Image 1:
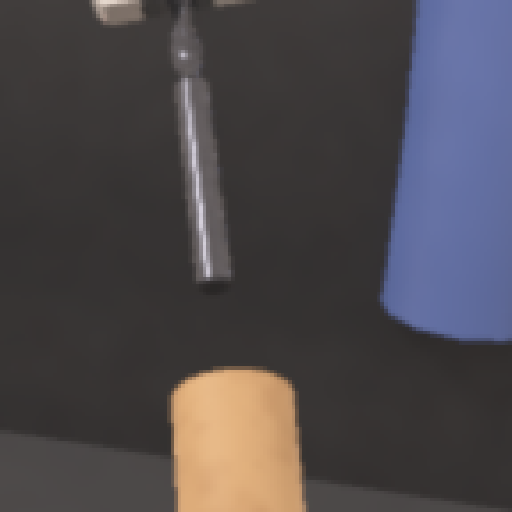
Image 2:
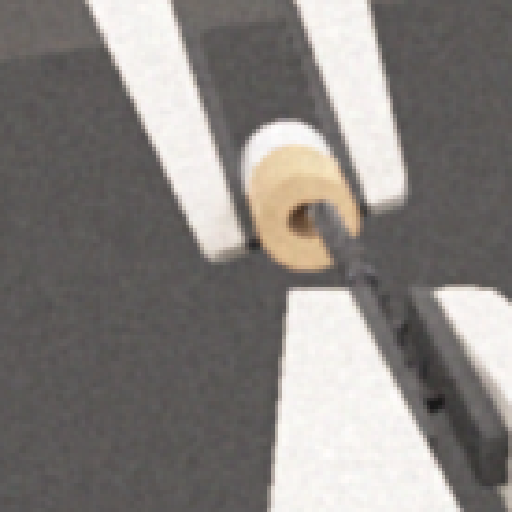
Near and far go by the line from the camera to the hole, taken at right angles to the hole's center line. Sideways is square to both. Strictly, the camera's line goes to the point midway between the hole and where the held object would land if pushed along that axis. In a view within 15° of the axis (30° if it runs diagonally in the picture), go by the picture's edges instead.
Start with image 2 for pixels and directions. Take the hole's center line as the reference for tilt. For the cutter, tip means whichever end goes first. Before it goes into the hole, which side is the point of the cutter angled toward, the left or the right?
It's angled toward the left.
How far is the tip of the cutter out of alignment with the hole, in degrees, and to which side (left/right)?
2 degrees, left
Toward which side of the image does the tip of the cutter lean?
Left
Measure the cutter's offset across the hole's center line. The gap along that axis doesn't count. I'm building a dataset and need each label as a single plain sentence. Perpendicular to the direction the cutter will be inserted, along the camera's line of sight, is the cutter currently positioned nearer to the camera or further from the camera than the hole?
It is positioned nearer to the camera.
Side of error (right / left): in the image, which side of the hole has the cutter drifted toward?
Right
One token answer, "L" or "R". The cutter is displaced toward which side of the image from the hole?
R
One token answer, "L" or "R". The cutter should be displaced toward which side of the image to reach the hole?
L
